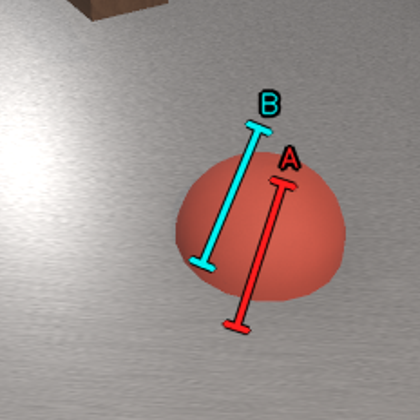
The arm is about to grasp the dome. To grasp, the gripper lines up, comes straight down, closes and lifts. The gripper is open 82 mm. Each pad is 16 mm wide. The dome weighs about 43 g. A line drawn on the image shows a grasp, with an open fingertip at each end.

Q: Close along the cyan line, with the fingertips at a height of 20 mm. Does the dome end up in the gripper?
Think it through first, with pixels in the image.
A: Open fingertips: [202, 264] and [258, 128]
Way in: clear.
The fingers overlap it by 12 mm from their tips.
They meet a corner or a slope.
That's too steep for friction to hold.
Answer: No.
